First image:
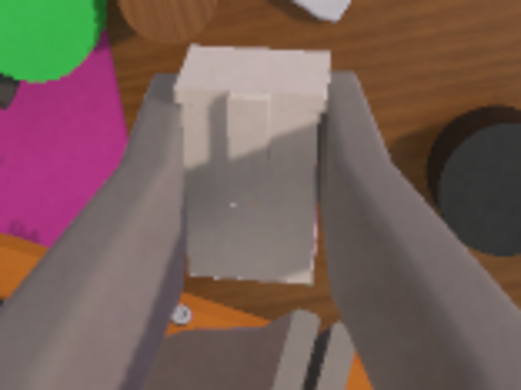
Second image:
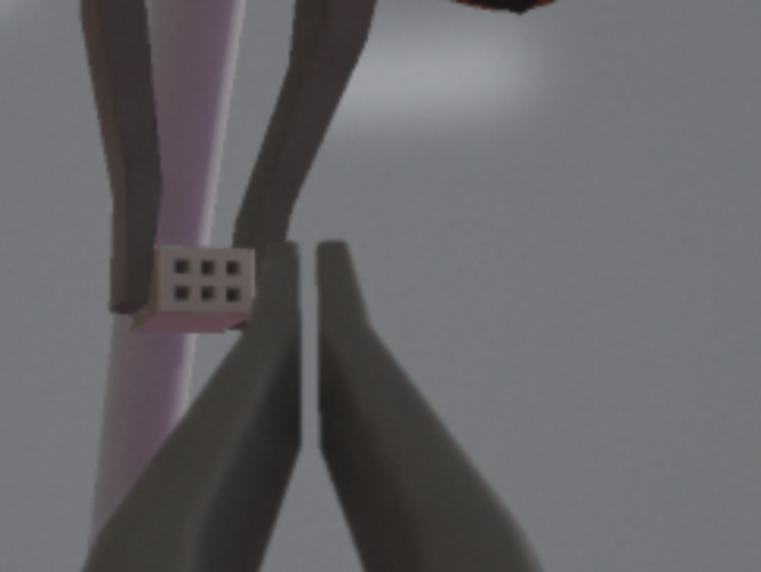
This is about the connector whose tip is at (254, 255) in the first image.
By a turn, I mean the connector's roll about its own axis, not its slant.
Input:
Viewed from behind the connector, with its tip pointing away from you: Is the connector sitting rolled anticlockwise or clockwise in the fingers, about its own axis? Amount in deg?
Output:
Clockwise, 7 degrees

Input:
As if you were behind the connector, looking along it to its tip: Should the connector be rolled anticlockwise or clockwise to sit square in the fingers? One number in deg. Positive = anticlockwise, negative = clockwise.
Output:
7
